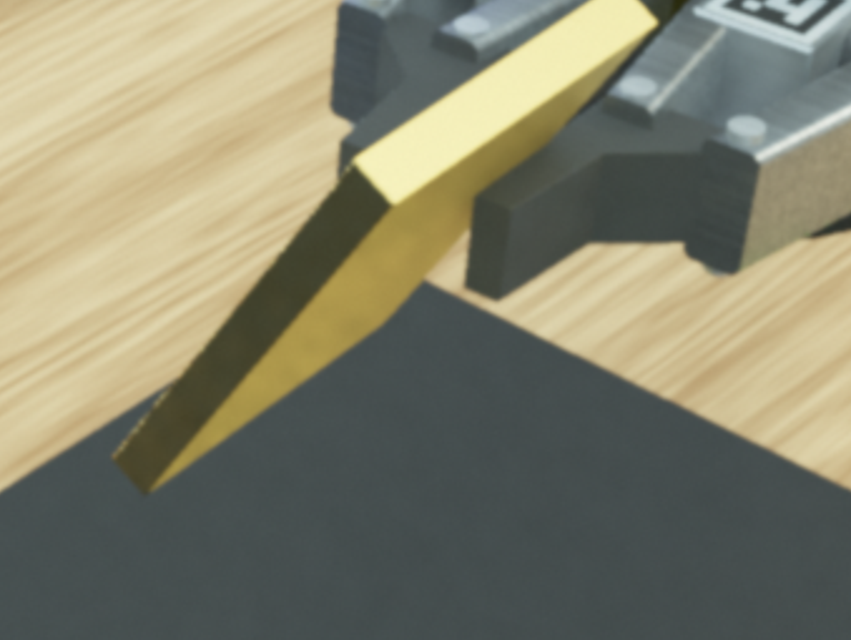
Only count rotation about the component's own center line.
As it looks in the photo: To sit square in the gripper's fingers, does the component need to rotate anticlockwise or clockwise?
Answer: anticlockwise
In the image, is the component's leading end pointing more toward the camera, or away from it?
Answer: toward
